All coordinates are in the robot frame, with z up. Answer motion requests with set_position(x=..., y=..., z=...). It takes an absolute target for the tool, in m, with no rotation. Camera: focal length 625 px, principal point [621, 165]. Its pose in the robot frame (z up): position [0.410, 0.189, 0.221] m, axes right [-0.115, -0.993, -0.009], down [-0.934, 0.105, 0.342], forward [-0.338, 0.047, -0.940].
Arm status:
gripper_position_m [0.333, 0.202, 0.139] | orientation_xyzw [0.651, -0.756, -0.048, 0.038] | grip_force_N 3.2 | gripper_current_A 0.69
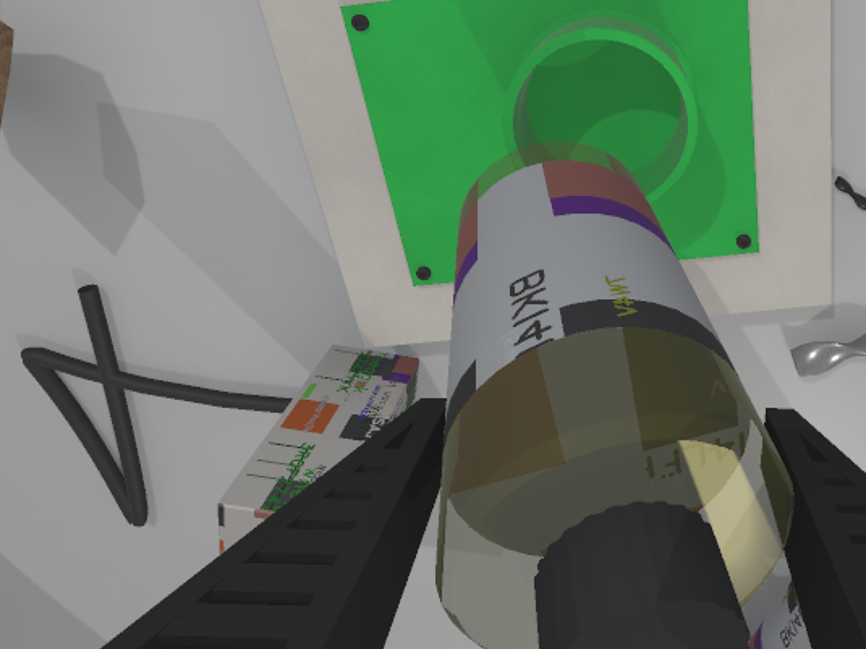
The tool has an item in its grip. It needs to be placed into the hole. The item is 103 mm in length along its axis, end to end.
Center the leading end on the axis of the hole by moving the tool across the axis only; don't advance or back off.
set_position(x=0.351, y=0.189, z=0.139)
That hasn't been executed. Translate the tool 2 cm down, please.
set_position(x=0.333, y=0.202, z=0.119)
